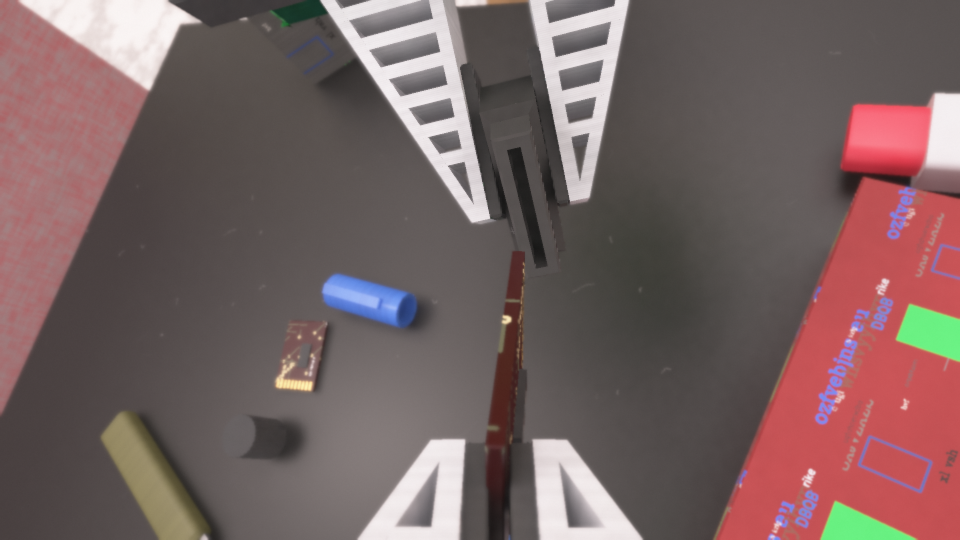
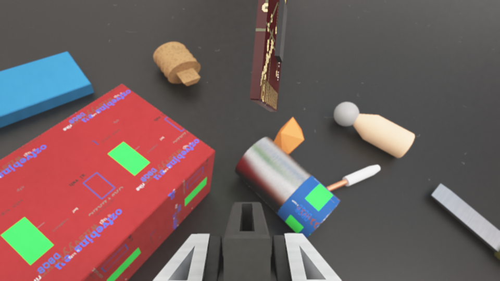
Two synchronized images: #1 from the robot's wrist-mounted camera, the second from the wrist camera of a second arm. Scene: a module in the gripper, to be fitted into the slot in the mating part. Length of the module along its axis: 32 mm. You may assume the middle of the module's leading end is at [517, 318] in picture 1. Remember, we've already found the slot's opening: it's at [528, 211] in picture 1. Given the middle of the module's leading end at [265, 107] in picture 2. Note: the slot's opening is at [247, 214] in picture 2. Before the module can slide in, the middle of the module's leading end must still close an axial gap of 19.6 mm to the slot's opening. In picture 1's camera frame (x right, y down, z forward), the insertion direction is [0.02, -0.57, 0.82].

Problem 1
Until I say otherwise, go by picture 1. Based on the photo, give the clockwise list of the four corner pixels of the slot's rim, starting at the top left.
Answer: [506, 150], [520, 146], [547, 266], [535, 268]
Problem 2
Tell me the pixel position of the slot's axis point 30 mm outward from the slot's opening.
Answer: [542, 336]
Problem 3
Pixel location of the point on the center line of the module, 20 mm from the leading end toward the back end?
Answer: [506, 429]
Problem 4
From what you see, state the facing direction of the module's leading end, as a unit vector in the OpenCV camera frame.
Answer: [0.12, -0.53, 0.84]
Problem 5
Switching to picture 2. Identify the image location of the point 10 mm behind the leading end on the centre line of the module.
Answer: [270, 55]
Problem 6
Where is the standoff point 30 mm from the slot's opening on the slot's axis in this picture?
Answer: [246, 45]
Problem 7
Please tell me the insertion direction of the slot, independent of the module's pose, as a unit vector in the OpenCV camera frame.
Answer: [0.00, 1.00, -0.03]
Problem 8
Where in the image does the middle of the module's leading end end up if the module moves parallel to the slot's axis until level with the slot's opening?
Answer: [265, 208]
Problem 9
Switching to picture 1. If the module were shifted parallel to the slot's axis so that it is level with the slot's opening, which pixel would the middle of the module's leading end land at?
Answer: [513, 242]
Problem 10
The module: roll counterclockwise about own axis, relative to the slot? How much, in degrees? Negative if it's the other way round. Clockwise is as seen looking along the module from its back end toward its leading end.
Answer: -13
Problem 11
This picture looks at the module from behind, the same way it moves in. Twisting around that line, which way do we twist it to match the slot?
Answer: Counterclockwise.
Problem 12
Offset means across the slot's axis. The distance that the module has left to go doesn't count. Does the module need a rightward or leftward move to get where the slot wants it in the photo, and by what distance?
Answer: Rightward, 2.9 mm
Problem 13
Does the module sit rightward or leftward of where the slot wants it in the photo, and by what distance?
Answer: Leftward, 2.9 mm
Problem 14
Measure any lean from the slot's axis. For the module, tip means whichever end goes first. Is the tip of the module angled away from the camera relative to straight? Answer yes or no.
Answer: yes
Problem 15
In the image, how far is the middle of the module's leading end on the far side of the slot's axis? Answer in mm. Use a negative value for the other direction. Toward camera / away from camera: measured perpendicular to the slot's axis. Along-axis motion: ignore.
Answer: +5.5
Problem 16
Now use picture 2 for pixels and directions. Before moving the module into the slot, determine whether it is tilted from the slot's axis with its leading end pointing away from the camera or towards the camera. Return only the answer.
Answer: Away
